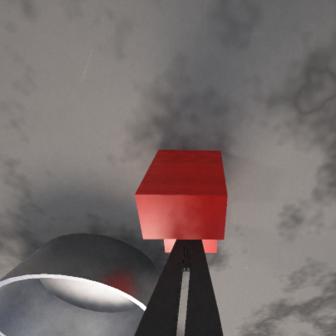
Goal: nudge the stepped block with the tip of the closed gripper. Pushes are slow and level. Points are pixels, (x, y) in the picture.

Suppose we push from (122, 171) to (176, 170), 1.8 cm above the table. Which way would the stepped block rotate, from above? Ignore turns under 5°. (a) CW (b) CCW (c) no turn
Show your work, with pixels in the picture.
In the picture, it goes mostly right.
The center of mass is at (188, 201).
The push's line passes above the center of mass.
Pushing right, above the center of mass, turns it clockwise.
Answer: a
